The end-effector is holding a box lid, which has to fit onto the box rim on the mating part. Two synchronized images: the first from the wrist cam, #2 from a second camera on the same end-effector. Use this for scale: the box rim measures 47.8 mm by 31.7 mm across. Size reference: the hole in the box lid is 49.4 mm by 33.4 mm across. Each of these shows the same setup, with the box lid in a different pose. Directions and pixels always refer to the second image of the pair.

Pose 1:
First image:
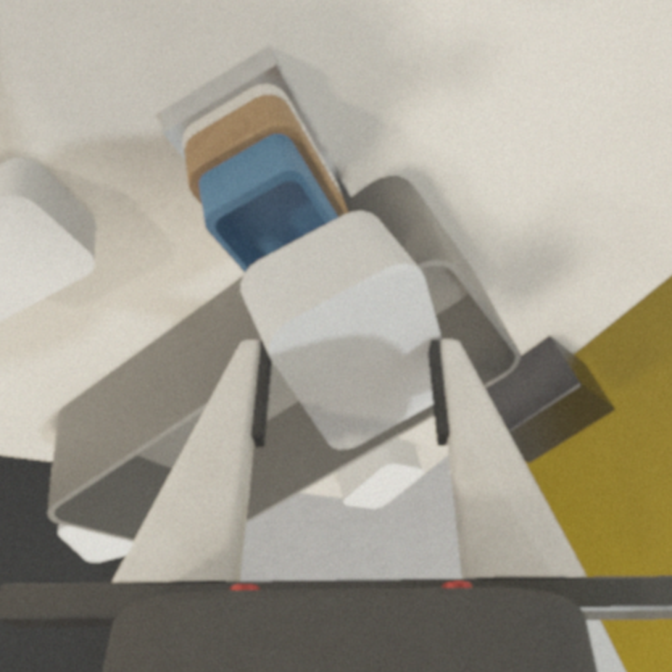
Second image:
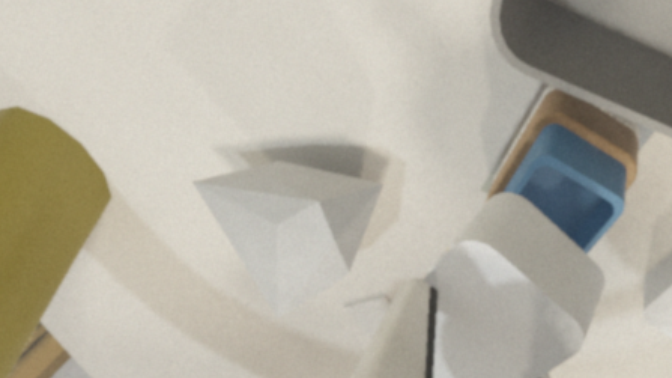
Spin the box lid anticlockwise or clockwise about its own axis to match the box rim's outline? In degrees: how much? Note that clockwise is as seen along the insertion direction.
anticlockwise, 8°
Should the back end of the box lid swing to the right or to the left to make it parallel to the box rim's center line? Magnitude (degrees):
right, 10°
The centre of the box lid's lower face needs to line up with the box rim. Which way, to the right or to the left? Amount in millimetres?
right, 8.2 mm
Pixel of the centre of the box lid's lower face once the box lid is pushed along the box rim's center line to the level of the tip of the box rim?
[522, 220]

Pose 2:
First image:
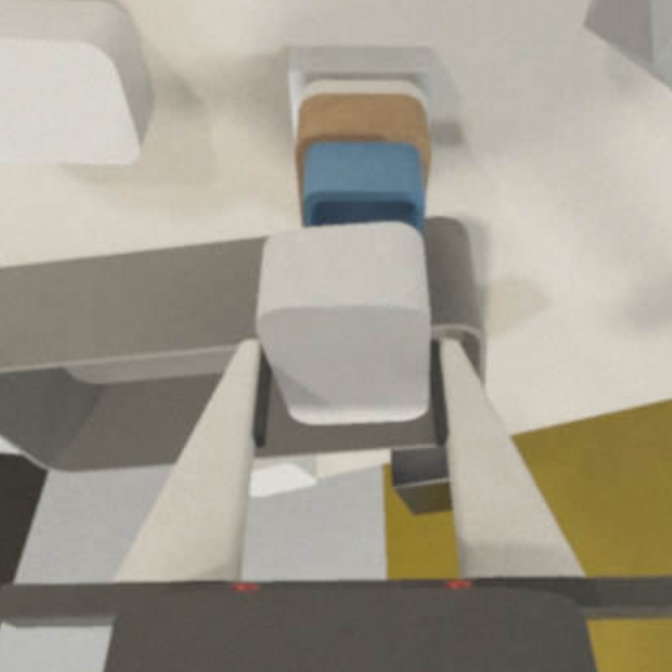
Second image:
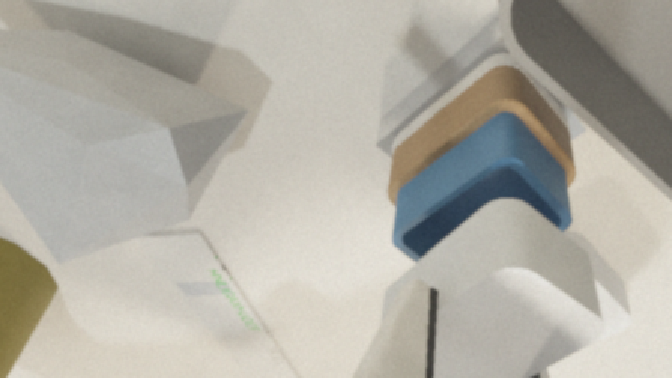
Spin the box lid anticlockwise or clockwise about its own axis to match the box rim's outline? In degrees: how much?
clockwise, 6°
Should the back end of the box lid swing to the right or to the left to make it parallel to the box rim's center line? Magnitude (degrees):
left, 1°
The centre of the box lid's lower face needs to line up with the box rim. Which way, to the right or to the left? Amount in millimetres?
left, 1.1 mm
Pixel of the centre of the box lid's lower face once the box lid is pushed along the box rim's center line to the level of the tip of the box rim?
[484, 240]

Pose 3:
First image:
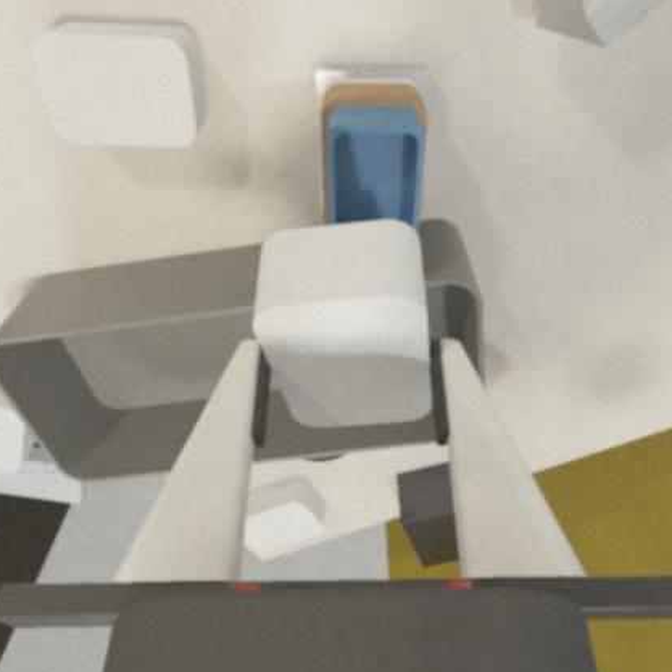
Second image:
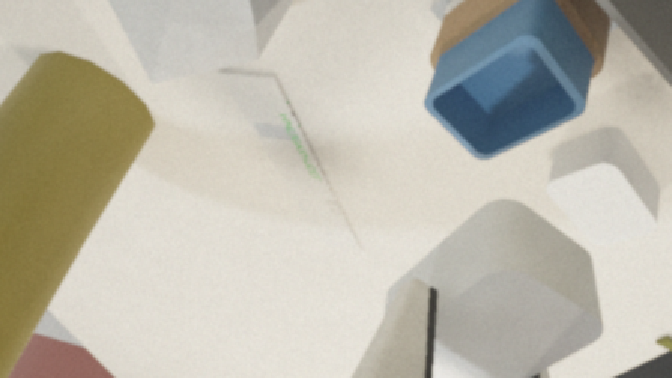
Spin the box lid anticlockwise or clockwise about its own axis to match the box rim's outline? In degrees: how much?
clockwise, 8°
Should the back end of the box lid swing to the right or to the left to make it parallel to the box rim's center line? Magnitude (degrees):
left, 10°
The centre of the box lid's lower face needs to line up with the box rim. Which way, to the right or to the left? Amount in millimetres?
left, 8.5 mm
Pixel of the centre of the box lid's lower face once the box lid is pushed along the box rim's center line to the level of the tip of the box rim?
[525, 120]

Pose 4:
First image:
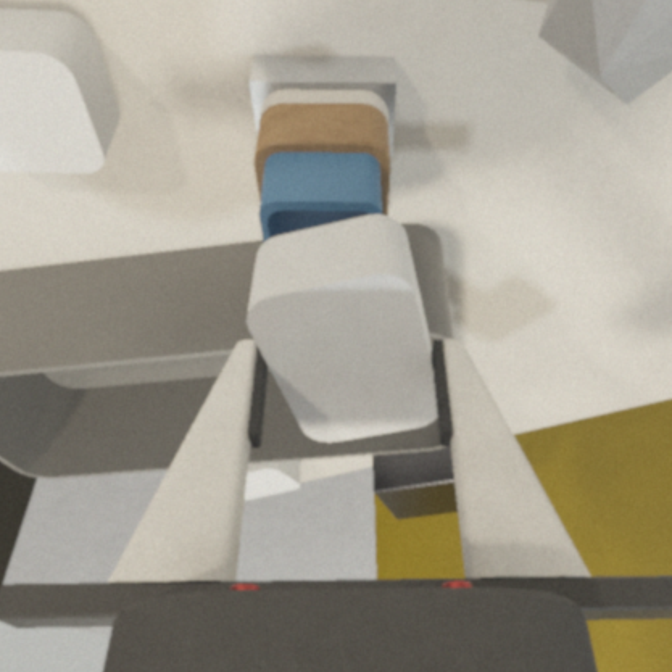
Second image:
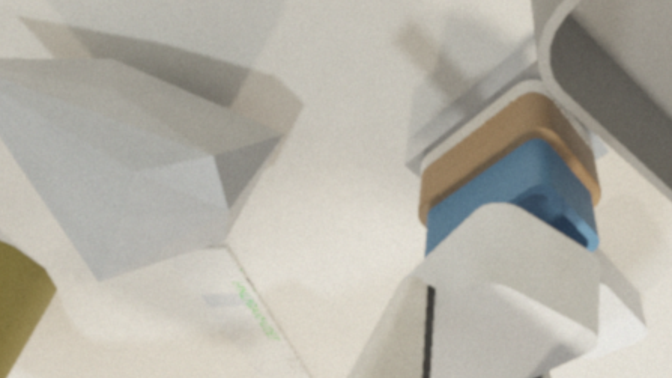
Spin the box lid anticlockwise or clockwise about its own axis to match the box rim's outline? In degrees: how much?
clockwise, 14°
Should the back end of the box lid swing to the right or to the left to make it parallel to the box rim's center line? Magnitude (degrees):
right, 8°
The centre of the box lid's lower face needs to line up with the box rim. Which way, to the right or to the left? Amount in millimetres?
right, 5.0 mm
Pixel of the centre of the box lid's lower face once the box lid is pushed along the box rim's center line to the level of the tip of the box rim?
[492, 239]

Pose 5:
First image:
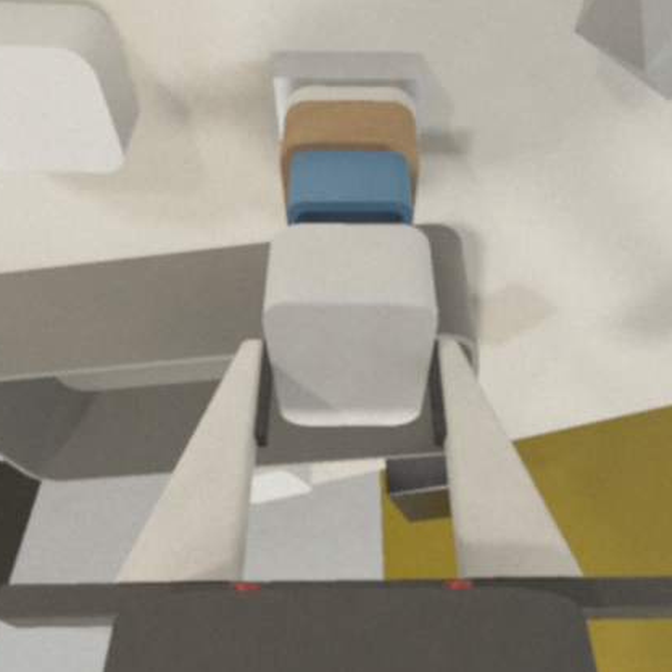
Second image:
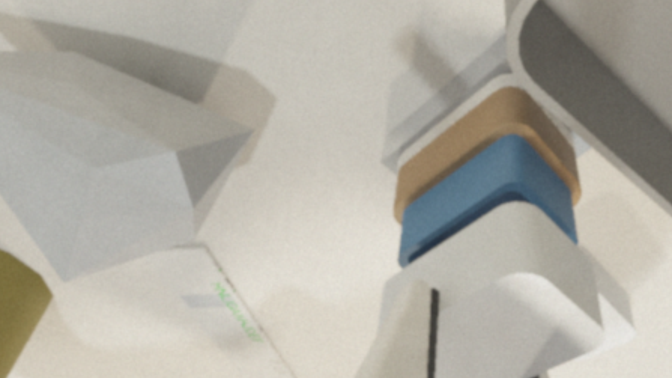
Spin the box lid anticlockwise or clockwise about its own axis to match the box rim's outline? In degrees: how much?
0°
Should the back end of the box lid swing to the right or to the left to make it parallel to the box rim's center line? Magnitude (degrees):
0°
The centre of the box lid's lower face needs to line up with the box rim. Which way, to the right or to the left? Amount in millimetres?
0.0 mm
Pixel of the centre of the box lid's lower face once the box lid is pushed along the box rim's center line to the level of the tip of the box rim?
[486, 252]

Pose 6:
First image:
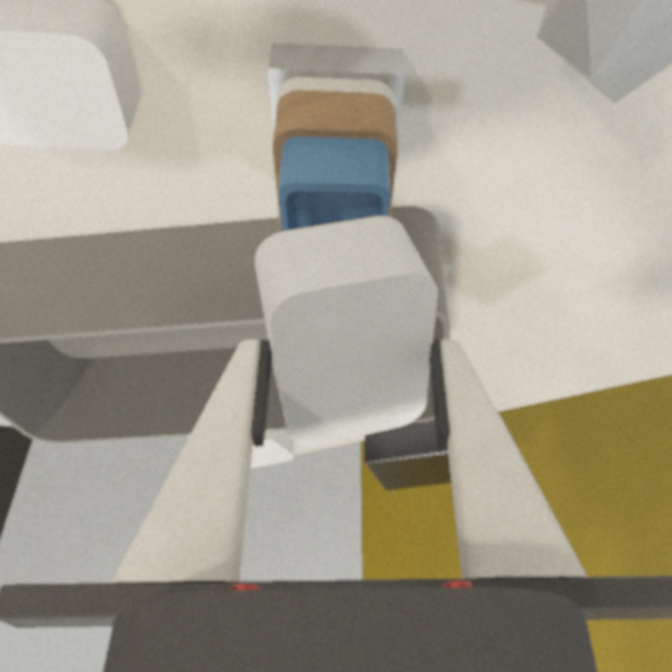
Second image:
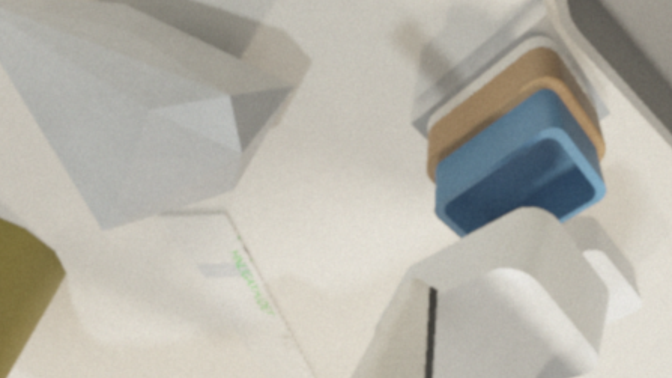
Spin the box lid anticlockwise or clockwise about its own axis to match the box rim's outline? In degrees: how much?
clockwise, 2°
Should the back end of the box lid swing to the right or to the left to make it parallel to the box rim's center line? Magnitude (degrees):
right, 17°
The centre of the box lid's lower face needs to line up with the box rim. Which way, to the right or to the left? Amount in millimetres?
right, 6.9 mm
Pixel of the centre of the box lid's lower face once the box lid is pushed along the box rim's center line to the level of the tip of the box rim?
[497, 213]
